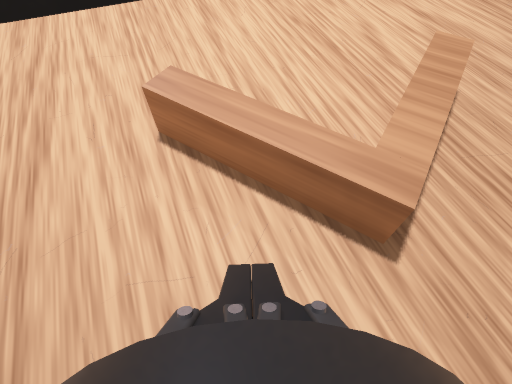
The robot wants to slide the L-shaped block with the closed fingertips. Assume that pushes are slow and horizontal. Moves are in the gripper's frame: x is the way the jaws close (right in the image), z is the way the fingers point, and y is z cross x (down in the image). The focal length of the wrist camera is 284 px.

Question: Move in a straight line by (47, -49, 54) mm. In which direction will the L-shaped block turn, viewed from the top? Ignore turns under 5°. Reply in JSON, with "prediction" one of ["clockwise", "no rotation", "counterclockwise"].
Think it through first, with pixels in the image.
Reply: The push goes from (251, 278) to (330, 149).
In the image, it goes mostly up.
The center of mass is at (341, 128). Projected to the push's height, it's at (337, 141).
The push's line passes through the center of mass.
Pushing up, through the center of mass, slides it with almost no turn.
Answer: {"prediction": "no rotation"}
